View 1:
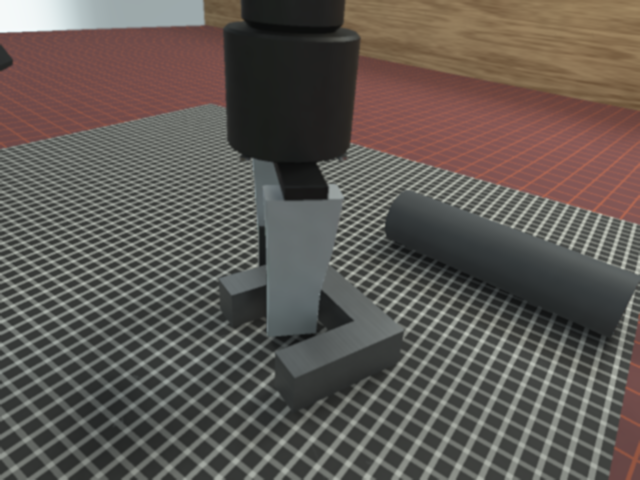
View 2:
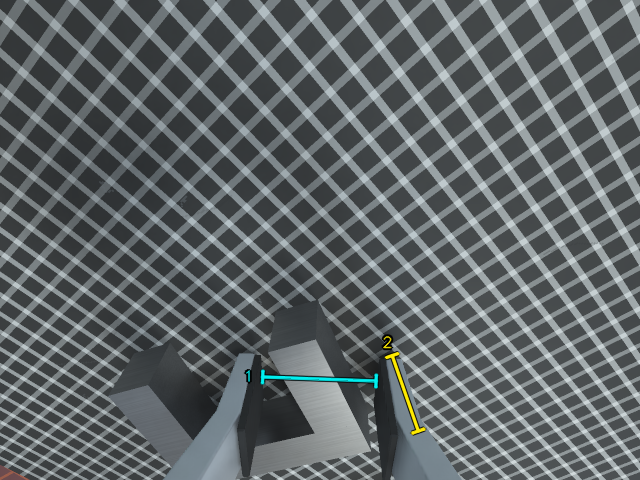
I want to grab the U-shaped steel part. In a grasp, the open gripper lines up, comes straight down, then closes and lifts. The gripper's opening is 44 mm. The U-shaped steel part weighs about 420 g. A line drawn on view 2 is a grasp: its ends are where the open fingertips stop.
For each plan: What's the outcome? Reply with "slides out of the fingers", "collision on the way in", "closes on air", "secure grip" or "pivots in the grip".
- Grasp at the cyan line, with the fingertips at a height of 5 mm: secure grip
